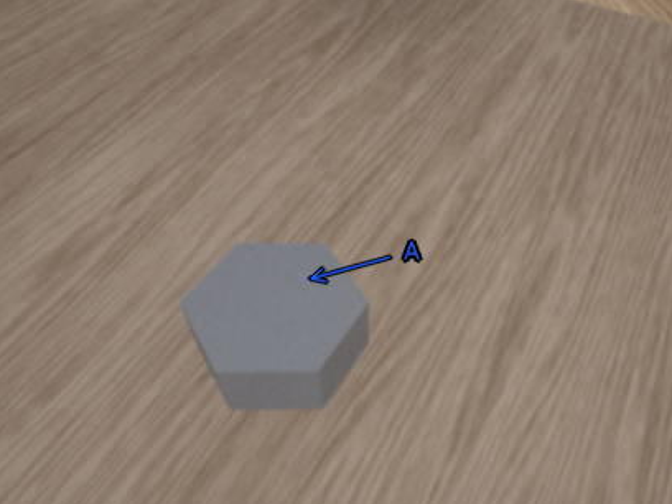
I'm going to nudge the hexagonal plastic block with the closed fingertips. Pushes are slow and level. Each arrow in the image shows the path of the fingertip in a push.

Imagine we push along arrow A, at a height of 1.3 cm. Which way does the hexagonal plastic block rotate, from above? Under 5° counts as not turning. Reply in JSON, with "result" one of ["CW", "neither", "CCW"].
{"result": "CCW"}
